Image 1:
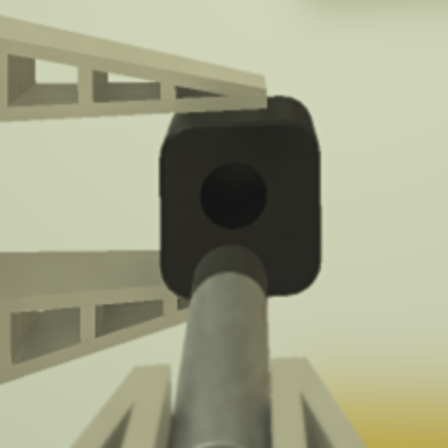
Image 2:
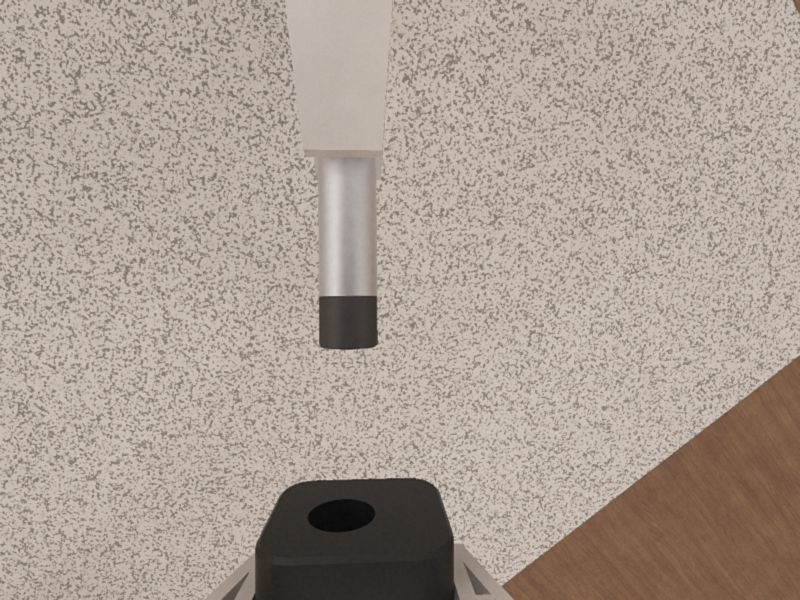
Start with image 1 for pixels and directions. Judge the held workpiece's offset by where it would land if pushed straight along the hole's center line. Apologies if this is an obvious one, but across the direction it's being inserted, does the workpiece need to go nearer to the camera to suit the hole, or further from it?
nearer
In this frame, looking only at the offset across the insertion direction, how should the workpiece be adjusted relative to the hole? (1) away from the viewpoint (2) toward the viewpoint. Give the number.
2
